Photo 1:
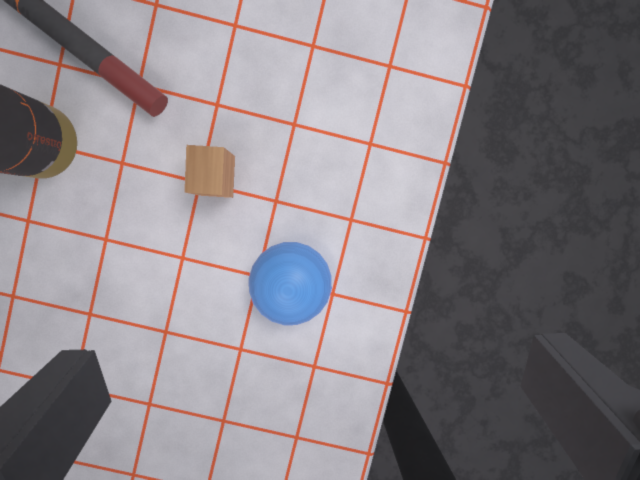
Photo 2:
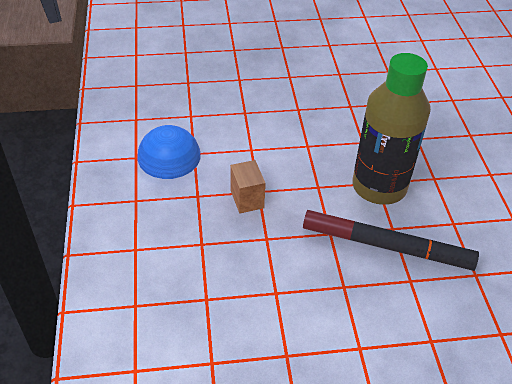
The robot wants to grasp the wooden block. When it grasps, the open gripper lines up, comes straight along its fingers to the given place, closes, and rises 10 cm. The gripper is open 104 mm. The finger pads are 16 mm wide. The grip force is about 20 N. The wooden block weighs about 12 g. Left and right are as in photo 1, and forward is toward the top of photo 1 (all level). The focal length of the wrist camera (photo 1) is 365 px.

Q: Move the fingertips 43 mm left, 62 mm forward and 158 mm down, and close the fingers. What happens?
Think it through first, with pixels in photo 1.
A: Open fingertips: (172, 182) and (328, 178)
Their height above the table: 7 mm
Way in: clear.
The fingers overlap it by 27 mm from their tips.
Width at the pads: 23 mm
Once gripped, the pads press on it head-on.
Weight: about 12 g
Center of mass: (211, 173)
The pads can hold that.
Answer: It's held firmly, and lifts cleanly.

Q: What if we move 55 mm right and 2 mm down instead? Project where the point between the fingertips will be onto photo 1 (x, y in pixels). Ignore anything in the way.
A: (534, 363)

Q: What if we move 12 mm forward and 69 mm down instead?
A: (315, 276)

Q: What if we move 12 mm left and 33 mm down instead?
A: (280, 327)

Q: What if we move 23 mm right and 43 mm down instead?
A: (377, 319)
